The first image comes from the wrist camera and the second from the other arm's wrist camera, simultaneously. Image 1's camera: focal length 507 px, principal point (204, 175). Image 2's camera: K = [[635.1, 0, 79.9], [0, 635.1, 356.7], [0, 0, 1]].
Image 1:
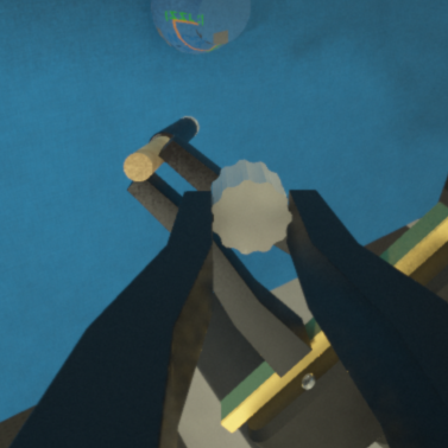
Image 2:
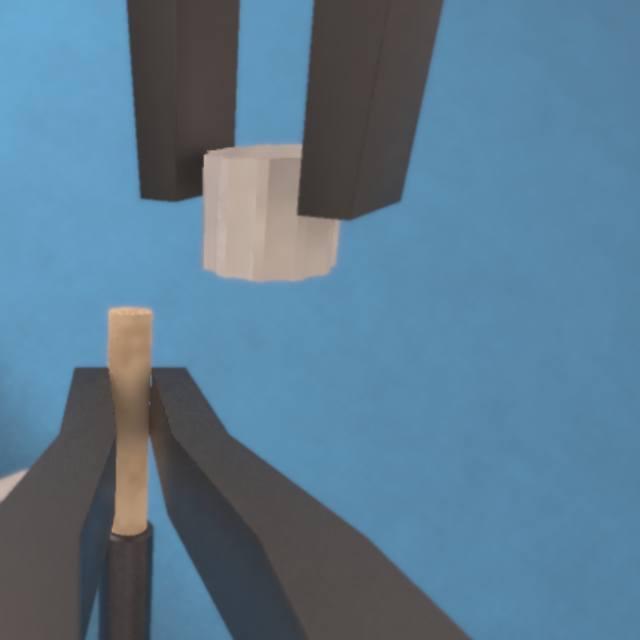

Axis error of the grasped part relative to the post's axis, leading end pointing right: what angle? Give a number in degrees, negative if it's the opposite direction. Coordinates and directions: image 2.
+2
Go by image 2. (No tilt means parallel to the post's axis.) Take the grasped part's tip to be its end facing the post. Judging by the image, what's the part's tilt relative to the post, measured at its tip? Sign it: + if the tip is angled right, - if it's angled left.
2°
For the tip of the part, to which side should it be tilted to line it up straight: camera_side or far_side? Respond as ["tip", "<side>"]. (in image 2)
["tip", "camera_side"]
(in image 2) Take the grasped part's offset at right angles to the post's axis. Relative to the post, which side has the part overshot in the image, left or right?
Right
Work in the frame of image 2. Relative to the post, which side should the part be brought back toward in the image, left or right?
Left
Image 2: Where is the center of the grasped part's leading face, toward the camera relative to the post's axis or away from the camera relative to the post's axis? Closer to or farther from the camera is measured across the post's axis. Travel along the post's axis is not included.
Toward
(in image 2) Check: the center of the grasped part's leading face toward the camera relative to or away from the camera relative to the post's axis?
Toward
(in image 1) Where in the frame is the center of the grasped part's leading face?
(246, 193)
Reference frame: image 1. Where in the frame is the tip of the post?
(138, 167)
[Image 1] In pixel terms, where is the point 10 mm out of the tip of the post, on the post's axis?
(129, 173)
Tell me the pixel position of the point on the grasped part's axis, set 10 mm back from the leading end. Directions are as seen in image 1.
(249, 209)
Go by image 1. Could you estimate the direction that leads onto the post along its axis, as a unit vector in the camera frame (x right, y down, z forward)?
[0.08, -0.18, 0.98]
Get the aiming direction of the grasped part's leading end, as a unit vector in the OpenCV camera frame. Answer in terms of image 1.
[0.01, -0.32, 0.95]
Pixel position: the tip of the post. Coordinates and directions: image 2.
(130, 311)
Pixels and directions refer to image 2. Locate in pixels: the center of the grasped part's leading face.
(266, 263)
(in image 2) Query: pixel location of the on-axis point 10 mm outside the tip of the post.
(131, 256)
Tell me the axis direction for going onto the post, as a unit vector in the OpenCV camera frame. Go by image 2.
[0.00, 0.97, 0.25]
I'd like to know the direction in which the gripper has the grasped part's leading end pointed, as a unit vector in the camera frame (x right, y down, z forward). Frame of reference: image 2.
[0.06, 0.92, 0.39]
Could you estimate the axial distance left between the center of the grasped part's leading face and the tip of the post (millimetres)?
11.3
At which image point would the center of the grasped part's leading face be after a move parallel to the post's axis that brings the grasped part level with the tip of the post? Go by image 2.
(260, 341)
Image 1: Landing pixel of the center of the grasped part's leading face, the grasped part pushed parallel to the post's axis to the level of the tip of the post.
(246, 184)
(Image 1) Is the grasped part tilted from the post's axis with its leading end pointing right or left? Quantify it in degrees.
4° left
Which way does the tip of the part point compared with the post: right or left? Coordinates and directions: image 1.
Left
